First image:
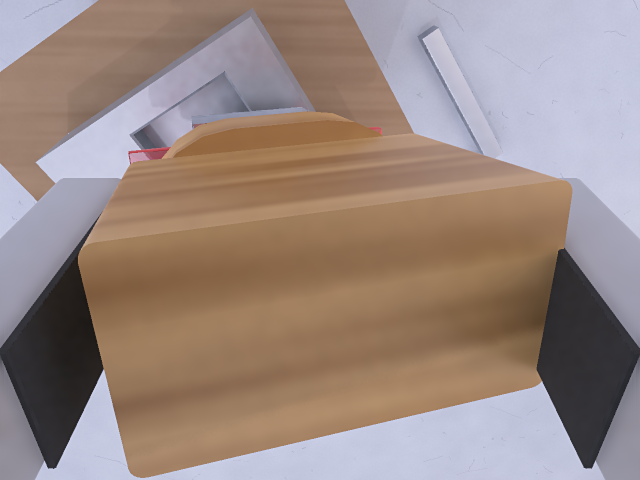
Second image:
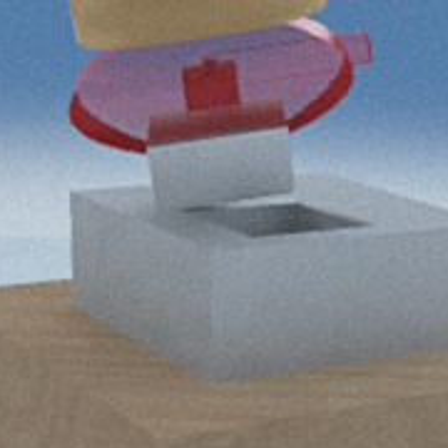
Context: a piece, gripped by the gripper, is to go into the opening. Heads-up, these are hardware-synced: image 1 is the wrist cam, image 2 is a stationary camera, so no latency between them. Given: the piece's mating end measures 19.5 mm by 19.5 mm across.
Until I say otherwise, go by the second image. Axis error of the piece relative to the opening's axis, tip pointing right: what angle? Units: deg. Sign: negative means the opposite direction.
+10

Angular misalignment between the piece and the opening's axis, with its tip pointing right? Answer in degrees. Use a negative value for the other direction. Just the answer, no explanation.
+10

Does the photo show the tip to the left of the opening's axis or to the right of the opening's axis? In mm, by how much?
left, 8 mm

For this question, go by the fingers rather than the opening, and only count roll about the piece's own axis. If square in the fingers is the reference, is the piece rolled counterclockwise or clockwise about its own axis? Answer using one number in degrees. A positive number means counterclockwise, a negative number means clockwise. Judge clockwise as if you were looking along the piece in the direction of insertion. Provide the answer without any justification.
+3

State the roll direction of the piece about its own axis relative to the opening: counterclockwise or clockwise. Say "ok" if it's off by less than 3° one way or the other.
clockwise

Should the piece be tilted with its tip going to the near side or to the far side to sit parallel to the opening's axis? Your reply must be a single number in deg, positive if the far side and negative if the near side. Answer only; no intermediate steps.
-6

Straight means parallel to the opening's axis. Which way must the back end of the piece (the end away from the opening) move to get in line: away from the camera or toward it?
Away from the camera

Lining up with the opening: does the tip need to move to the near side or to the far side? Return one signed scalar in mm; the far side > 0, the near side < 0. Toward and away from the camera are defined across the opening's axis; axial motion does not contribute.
-1

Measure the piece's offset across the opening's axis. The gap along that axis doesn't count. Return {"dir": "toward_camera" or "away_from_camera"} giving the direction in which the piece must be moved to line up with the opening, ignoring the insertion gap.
{"dir": "toward_camera"}
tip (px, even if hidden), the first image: [251, 164]
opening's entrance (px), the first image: [211, 151]
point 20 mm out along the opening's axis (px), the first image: [200, 192]
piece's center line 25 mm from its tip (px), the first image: [277, 206]
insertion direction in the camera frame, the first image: [-0.09, -0.47, 0.88]
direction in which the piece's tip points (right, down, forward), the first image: [-0.26, -0.36, 0.89]
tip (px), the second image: [225, 184]
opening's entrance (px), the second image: [275, 217]
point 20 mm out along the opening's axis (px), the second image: [281, 71]
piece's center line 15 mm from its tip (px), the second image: [209, 77]
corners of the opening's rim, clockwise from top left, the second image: [180, 209], [296, 199], [372, 225], [252, 236]
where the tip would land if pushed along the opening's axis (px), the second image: [224, 213]
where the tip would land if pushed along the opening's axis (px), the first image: [252, 156]

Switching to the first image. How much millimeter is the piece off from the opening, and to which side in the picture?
8 mm to the right

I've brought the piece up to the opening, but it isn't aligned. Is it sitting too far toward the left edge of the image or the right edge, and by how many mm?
The right edge, 8 mm
